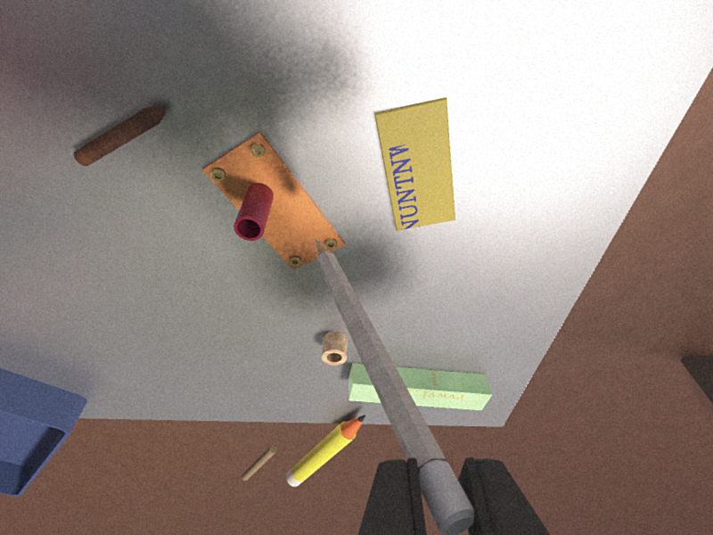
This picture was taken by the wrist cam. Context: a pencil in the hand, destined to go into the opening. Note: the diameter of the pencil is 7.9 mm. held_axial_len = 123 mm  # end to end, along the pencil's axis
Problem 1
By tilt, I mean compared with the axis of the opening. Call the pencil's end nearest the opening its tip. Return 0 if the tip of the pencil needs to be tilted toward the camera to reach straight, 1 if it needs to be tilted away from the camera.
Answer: 0

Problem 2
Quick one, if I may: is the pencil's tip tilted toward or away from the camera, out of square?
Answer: Away

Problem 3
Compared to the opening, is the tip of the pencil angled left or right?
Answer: Left.

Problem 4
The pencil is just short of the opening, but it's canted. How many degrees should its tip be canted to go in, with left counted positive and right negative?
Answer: -14°

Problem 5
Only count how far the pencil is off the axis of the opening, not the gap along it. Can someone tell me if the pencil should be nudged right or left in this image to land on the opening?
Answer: It should be nudged left.

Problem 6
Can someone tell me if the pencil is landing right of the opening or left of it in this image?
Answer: It's landing right of it.
